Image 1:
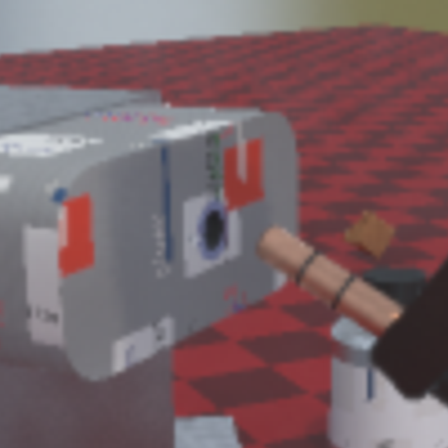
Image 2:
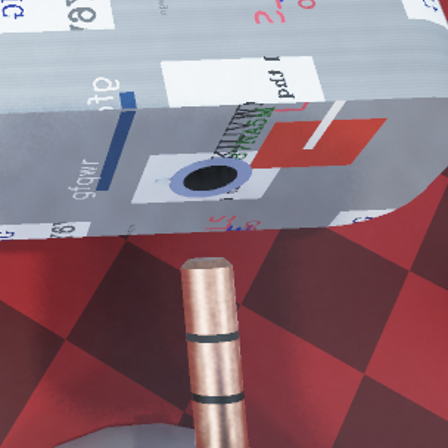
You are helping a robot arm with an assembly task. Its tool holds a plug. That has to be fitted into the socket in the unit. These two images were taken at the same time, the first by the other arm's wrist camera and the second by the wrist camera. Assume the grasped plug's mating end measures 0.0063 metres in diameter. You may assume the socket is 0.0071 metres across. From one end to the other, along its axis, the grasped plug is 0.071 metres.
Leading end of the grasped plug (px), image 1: (263, 238)
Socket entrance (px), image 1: (213, 230)
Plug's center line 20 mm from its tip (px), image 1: (360, 303)
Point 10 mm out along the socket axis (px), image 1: (263, 235)
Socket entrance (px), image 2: (210, 178)
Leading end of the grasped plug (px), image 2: (205, 259)
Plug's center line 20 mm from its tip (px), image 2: (219, 418)
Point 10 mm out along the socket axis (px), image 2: (225, 246)
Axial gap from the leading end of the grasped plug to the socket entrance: 12 mm
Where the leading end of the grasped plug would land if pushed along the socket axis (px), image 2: (189, 178)
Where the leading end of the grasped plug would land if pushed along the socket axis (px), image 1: (204, 232)
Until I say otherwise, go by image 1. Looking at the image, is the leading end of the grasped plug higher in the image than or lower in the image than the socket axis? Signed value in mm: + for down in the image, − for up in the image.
1
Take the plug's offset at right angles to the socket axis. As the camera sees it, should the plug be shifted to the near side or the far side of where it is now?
the far side
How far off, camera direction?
3 mm too close to the camera.
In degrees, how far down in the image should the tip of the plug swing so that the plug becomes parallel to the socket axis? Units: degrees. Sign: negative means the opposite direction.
26.0
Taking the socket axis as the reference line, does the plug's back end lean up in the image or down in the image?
Down
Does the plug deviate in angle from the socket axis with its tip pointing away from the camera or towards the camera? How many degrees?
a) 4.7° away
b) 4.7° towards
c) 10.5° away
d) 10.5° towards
d
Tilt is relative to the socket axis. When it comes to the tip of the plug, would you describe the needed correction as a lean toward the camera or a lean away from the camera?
Away
